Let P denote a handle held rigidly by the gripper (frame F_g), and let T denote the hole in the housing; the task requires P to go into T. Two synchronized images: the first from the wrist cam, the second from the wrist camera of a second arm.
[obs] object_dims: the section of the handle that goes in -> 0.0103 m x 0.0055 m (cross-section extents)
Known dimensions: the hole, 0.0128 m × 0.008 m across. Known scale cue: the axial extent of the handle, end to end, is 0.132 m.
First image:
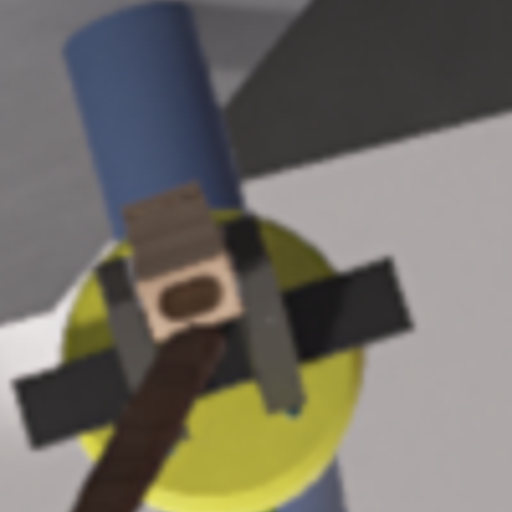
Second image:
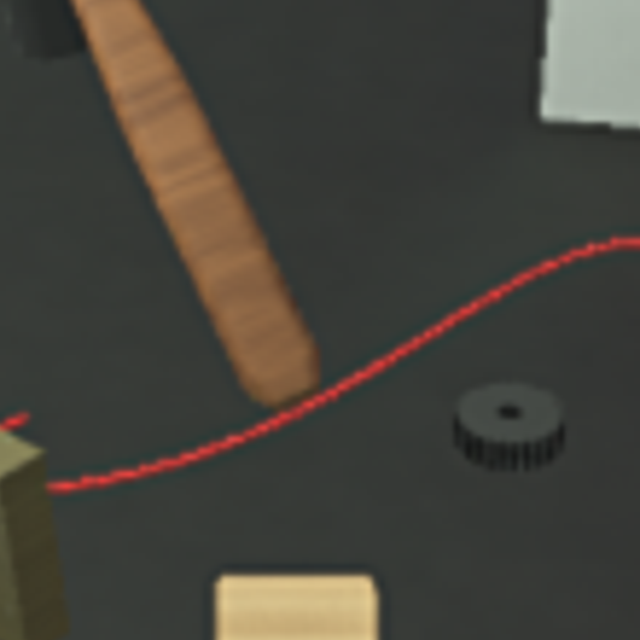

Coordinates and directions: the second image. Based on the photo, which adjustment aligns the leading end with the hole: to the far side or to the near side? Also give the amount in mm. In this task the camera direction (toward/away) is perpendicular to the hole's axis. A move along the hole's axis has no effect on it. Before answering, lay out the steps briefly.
The second image: leading end at [295, 399], hole at [295, 598]
The first image: leading end at [201, 331], hole at [190, 298]
Let g be the gap along the axis, d the offset away from the second image's camera, and s the offset to the right in the second image
s ≈ 0.0 mm
In the second image it looks 24.0 mm out along the axis: 0.93 g - 0.36 d = 24.0
In the first image it looks 5.8 mm out along the axis: 0.38 g - 0.92 d = 5.8
Solving: g = 27.8 mm, d = 5.2 mm
Final answer: Near side, 5.2 mm
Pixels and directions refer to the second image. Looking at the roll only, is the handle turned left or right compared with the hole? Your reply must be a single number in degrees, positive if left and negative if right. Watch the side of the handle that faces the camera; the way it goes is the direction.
5
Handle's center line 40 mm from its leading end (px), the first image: [128, 465]
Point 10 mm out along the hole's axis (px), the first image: [197, 318]
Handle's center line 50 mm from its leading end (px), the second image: [144, 82]
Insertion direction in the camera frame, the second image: [0.00, 0.94, -0.34]
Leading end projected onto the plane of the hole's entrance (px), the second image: [296, 614]
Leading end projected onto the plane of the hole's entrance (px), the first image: [183, 273]
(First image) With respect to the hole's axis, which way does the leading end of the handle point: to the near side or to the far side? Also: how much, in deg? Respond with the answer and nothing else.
Near side, 1°
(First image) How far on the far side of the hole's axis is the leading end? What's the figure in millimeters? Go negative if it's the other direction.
-5.1
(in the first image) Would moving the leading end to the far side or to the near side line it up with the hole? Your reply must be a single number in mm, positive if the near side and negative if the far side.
-5.1
